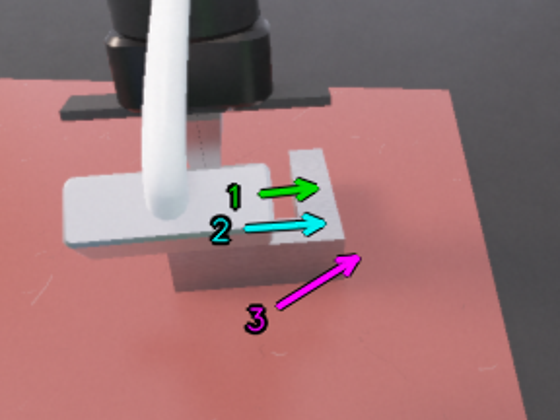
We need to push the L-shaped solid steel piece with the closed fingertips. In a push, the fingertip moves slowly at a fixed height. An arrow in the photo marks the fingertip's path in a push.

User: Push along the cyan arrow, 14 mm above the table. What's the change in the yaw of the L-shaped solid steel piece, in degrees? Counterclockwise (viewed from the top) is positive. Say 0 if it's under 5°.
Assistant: 0
